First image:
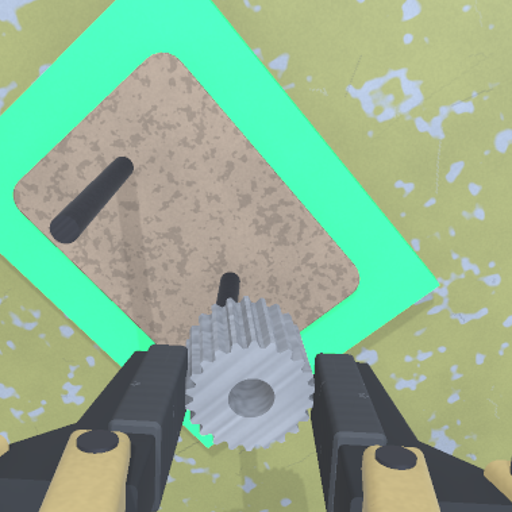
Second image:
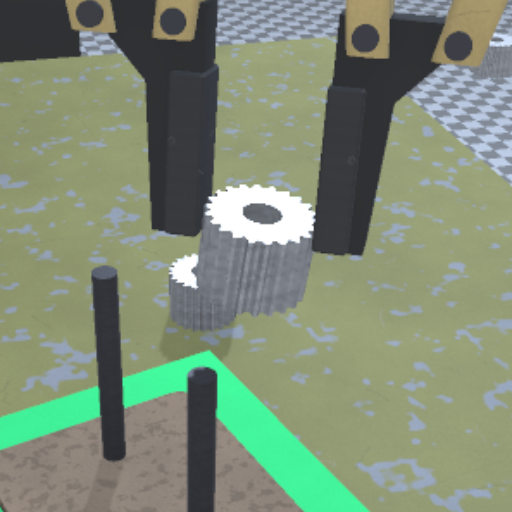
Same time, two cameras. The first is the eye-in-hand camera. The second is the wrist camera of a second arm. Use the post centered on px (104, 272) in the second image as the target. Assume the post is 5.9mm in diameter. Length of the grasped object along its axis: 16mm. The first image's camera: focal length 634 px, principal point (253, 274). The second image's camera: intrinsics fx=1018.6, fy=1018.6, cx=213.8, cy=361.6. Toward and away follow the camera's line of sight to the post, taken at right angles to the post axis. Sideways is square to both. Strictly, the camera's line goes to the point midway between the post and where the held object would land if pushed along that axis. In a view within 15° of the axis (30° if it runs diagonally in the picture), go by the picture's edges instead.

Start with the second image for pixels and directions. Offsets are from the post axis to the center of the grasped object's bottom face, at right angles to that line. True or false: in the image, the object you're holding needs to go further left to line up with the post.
True
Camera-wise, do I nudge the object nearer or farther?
farther
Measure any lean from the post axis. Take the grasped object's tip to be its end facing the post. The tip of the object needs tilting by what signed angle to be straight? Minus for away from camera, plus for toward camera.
+3°
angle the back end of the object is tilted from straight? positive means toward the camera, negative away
+3°
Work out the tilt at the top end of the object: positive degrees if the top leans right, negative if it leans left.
+6°
